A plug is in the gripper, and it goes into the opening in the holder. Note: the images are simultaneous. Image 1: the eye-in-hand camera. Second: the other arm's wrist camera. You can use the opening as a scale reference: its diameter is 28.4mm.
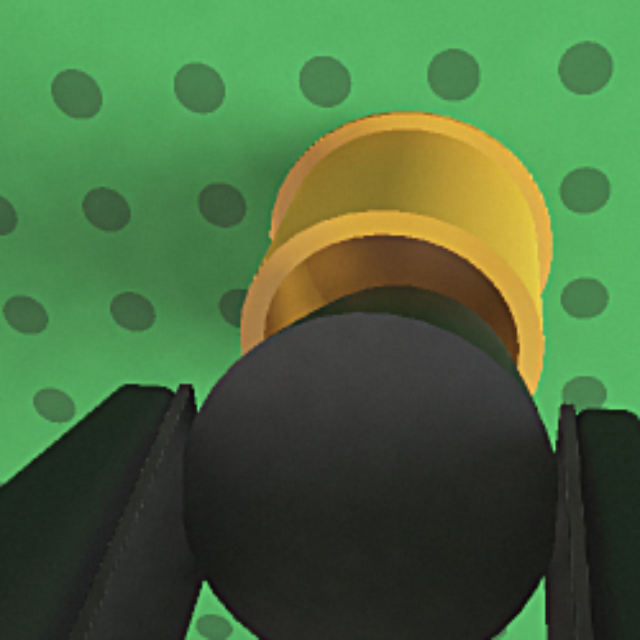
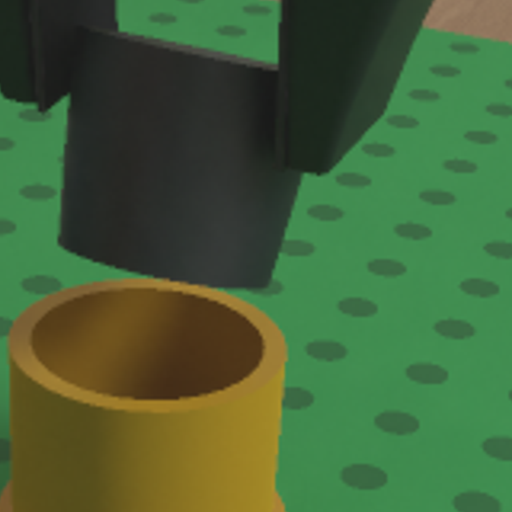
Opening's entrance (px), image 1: (390, 350)
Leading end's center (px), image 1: (397, 408)
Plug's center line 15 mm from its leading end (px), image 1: (381, 460)
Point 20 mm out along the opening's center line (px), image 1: (368, 467)
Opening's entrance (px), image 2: (148, 341)
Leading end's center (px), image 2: (164, 262)
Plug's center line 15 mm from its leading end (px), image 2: (188, 132)
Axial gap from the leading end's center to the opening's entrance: 10.8 mm
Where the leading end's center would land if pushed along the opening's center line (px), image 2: (161, 345)
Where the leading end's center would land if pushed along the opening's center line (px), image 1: (407, 350)

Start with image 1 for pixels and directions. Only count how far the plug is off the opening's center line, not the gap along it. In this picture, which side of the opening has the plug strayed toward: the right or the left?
It has strayed toward the right.

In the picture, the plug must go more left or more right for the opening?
More left

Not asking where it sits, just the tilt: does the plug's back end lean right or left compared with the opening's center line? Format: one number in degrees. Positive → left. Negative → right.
3

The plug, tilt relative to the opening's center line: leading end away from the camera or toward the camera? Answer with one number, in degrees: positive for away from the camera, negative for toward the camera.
19

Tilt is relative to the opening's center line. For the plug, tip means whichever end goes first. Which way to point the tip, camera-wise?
Toward the camera.

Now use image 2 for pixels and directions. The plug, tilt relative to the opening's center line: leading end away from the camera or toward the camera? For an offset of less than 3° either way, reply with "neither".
Toward

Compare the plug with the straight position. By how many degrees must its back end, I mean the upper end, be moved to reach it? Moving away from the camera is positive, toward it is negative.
-17°
